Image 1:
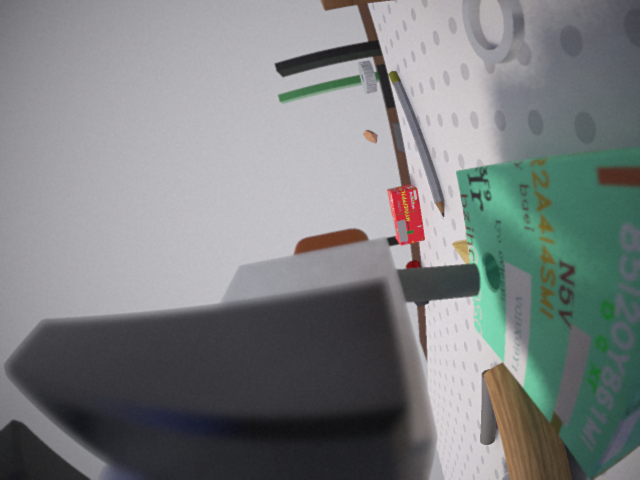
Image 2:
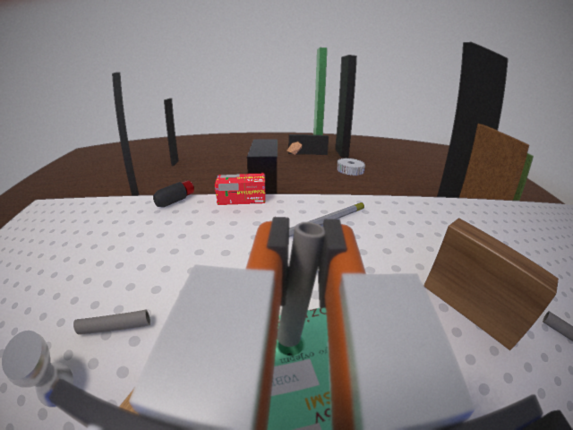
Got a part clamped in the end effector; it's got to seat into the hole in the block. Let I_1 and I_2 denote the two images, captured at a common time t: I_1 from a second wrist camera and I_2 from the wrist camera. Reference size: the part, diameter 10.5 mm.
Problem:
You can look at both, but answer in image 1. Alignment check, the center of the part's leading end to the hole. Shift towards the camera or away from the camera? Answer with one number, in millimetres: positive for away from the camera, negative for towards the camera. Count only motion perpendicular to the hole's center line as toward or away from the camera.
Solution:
-0.7

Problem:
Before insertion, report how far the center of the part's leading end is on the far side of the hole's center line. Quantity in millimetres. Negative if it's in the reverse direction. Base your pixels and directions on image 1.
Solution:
+0.7

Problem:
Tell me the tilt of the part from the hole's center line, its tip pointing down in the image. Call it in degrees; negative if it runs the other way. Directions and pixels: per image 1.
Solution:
+8.8

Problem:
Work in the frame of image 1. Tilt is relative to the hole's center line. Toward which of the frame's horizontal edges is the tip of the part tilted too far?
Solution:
Toward the bottom edge
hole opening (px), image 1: [490, 272]
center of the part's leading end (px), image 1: [474, 279]
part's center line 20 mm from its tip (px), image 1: [414, 285]
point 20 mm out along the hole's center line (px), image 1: [433, 287]
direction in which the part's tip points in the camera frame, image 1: [0.98, -0.07, -0.18]
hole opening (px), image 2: [290, 344]
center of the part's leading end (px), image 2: [288, 337]
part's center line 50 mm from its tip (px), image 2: [308, 242]
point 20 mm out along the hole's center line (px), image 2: [292, 319]
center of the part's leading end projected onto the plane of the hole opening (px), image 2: [288, 344]
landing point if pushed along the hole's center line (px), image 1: [490, 275]

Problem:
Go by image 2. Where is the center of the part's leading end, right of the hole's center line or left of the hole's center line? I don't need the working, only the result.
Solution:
left

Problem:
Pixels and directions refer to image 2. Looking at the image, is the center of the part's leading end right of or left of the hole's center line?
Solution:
left
